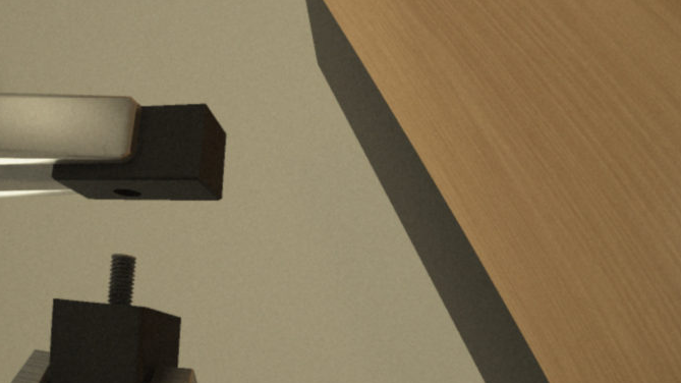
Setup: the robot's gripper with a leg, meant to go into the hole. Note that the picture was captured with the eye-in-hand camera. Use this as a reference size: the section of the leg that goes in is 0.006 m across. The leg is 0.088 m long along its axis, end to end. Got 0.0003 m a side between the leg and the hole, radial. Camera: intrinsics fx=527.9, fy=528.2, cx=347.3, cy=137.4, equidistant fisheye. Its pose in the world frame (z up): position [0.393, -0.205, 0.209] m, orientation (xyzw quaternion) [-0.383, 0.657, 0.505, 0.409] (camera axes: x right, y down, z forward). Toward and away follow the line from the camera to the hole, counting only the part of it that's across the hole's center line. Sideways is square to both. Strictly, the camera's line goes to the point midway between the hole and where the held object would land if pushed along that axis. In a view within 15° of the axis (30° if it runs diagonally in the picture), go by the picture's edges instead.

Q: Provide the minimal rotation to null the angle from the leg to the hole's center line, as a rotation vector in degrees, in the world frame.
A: [-1, 0, -3]
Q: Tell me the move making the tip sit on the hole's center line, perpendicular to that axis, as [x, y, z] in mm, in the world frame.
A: [0.3, -3.5, -0.8]
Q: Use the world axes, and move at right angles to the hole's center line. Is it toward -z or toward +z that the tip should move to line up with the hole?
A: -z
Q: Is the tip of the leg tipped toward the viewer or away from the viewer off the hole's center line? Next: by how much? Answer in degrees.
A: 3° away
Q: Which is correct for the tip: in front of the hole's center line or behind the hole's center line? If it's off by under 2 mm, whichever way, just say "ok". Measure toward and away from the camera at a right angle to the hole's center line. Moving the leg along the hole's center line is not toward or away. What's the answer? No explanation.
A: behind
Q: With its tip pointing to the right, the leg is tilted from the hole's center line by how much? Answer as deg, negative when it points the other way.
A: 1
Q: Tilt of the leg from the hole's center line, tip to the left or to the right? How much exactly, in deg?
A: 1° right
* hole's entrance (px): (127, 192)
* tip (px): (124, 256)
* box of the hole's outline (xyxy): [112, 188, 141, 196]
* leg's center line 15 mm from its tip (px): (118, 323)
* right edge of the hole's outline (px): (141, 194)
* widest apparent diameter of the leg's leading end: 26 px
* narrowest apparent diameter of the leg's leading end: 5 px
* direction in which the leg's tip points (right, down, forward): [-0.01, -0.91, 0.41]
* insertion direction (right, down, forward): [-0.01, -0.93, 0.36]
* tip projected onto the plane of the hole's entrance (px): (129, 196)
